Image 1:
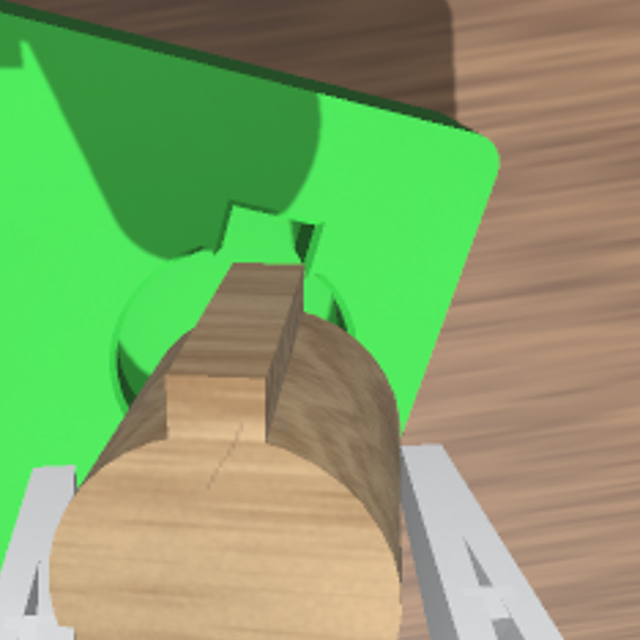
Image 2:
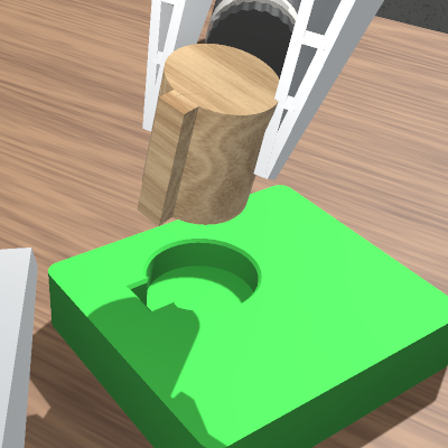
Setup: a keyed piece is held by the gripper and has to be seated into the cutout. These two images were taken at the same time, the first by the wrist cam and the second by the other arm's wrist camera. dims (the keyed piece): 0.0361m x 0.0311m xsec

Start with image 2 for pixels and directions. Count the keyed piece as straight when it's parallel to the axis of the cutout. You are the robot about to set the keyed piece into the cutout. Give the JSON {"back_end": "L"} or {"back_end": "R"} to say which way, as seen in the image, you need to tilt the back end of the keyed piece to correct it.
{"back_end": "L"}

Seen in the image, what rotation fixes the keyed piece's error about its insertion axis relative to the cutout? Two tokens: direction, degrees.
clockwise 15.8

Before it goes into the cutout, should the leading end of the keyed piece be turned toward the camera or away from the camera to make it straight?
toward

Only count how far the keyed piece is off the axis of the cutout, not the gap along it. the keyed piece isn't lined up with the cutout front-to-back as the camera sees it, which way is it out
forward, toward the camera

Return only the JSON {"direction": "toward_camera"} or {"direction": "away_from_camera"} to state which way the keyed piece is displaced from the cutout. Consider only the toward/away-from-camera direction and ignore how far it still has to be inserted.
{"direction": "toward_camera"}

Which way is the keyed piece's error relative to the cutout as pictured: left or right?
Left
